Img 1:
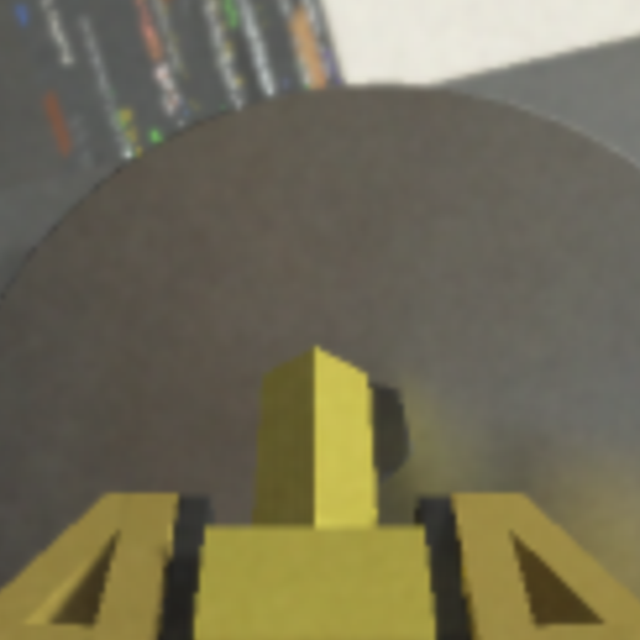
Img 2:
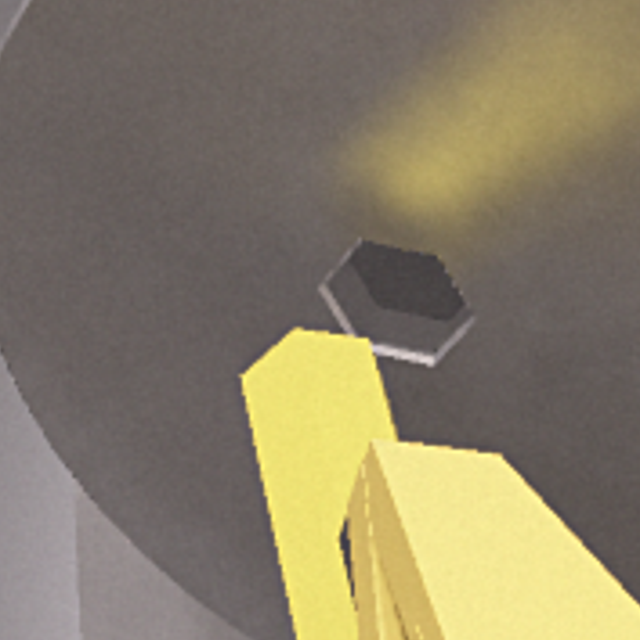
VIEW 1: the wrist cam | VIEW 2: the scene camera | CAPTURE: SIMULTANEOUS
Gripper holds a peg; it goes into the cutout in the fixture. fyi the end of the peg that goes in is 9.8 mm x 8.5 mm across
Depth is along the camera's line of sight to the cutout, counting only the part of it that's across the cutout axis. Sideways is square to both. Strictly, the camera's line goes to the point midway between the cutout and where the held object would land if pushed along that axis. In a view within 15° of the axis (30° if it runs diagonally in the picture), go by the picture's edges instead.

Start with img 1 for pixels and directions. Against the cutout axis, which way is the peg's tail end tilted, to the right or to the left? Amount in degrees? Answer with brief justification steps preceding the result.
Tip at (314, 402)
30 mm back along its center line: (314, 583)
If it were straight, that would be at (229, 398)
The difference has a component of 75.7 px to the right
At about 14.9 px/mm, that's 75.7 / 14.9 = 5.1 mm
Its tail end leans asin(5.1 / 30) = 10° that way, so its tip points to the left
Answer: 10° right

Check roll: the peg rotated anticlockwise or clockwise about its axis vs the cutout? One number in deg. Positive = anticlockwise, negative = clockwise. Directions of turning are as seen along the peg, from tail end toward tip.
-14

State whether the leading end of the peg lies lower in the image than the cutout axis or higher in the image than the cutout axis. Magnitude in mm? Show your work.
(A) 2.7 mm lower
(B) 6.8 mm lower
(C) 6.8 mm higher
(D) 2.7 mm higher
Tip at (314, 402), cutout at (352, 434)
Gap along the axis ≈ 8.4 mm
Pushed straight in, it lands at (333, 402)
Its miss has a component of 31.7 px toward the top of the picture
Scale that way ≈ 11.8 px/mm
Offset = 31.7 / 11.8 = 2.7 mm
Answer: D

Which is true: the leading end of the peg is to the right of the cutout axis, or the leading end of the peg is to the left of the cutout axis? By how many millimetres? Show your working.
Tip at (314, 402), cutout at (352, 434)
Gap along the axis ≈ 8.4 mm
Pushed straight in, it lands at (333, 402)
Its miss has a component of 19.5 px to the left
Scale that way ≈ 11.62 px/mm
Offset = 19.5 / 11.62 = 1.7 mm
Answer: 1.7 mm left

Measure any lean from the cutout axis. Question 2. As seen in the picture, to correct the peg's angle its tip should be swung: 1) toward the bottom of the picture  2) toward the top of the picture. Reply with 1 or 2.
1

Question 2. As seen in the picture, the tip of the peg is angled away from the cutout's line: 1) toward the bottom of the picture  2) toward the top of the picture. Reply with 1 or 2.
2

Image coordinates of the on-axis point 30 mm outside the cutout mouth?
(280, 438)

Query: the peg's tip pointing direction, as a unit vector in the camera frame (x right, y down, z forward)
[0.00, -0.38, 0.92]

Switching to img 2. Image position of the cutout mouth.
(396, 302)

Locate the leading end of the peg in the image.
(314, 384)

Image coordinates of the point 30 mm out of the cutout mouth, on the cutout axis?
(250, 607)

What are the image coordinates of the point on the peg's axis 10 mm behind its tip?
(336, 479)

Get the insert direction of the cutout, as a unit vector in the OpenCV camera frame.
[0.22, -0.60, 0.77]

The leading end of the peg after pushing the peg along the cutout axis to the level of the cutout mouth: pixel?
(353, 306)

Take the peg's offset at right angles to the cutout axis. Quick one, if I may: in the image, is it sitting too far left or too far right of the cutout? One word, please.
left

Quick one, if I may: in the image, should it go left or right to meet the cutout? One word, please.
right
